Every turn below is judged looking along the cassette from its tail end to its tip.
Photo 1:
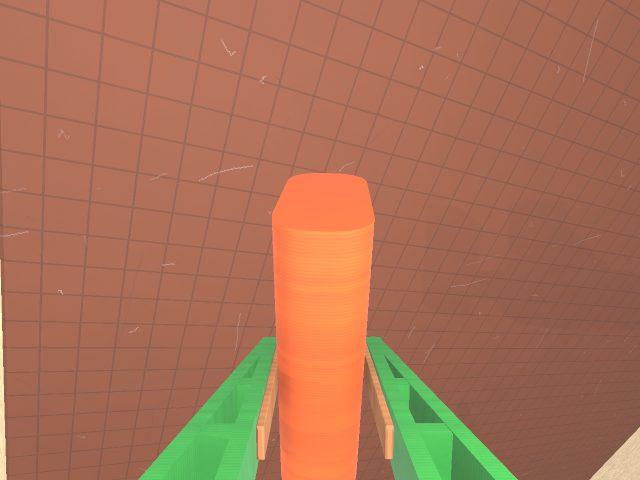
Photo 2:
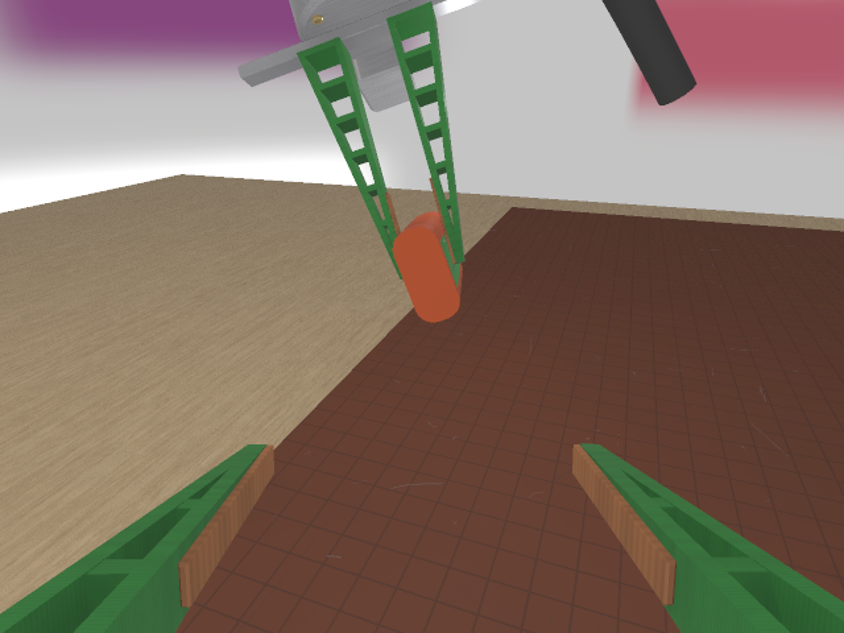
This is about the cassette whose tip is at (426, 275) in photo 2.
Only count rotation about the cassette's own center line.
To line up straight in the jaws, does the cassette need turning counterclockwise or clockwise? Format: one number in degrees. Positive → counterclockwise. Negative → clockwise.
3
